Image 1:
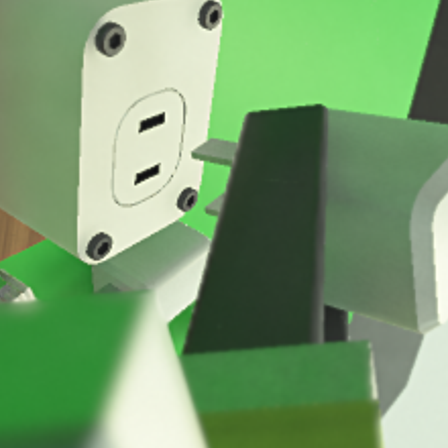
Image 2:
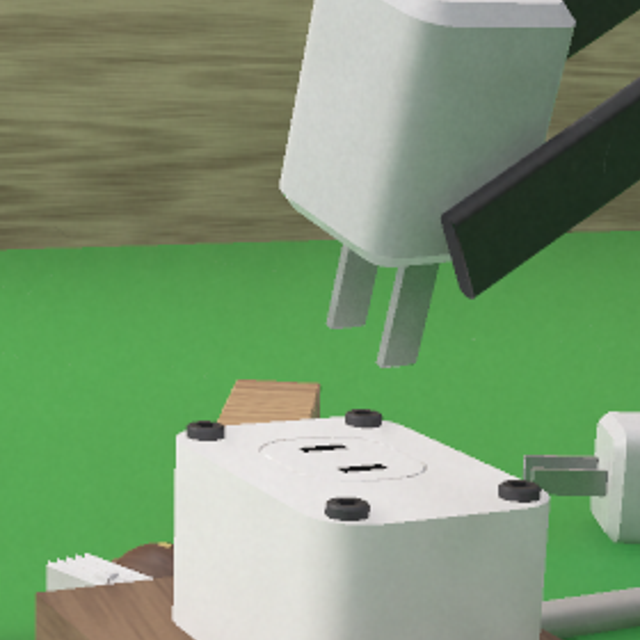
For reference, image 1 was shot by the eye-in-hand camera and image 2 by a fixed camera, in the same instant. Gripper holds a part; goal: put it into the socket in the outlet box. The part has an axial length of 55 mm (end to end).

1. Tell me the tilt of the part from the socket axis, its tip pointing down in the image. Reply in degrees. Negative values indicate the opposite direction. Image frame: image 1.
12
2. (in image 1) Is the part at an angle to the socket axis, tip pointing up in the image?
No
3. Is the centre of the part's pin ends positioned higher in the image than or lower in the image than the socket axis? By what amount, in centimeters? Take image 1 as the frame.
0.06 cm higher
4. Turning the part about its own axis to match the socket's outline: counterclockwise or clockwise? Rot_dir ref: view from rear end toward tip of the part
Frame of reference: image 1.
Clockwise
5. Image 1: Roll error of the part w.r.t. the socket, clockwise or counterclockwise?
Counterclockwise
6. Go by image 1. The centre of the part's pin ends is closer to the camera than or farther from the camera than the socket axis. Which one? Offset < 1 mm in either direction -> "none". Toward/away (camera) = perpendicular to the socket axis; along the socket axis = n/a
Closer
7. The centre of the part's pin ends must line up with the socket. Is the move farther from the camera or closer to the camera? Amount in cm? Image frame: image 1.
0.35 cm farther
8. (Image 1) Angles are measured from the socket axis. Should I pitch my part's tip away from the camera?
No.
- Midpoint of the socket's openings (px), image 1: (149, 148)
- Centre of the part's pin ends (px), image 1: (207, 175)
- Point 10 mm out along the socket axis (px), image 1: (185, 167)
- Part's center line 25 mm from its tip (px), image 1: (310, 198)
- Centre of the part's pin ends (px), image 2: (370, 345)
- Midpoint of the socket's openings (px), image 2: (342, 458)
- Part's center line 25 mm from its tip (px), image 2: (405, 186)
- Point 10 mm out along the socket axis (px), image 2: (345, 393)
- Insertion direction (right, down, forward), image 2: [-0.05, 0.95, 0.30]
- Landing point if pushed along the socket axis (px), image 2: (364, 460)
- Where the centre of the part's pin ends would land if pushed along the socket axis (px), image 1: (142, 141)
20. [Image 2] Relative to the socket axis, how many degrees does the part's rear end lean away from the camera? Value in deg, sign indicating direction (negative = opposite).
-13
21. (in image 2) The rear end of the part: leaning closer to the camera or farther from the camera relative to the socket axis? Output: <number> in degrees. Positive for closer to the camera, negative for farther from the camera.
13
